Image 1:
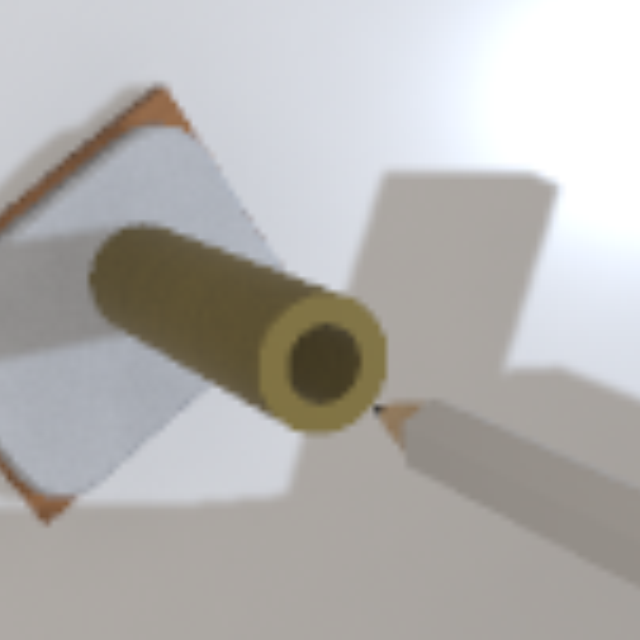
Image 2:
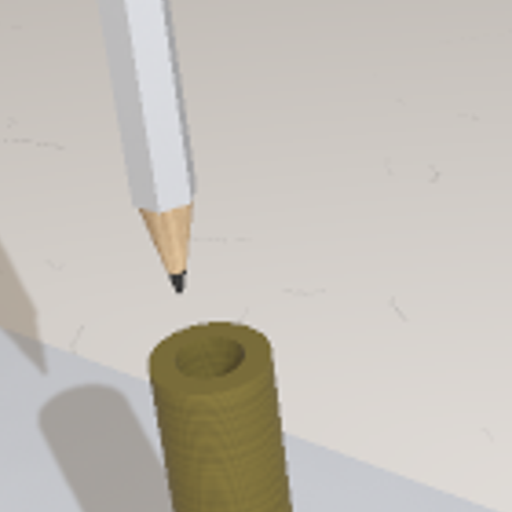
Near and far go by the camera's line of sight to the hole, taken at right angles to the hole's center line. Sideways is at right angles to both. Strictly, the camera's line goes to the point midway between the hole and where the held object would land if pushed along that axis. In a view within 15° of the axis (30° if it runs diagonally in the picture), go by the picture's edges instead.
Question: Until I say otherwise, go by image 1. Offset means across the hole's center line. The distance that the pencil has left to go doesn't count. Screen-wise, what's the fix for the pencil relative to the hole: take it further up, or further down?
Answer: Take it further up on the screen.
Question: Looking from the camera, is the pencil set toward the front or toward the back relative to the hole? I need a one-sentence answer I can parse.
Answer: It is set toward the back.
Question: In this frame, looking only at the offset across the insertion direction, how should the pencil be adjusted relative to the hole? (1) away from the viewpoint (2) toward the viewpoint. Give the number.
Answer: 2
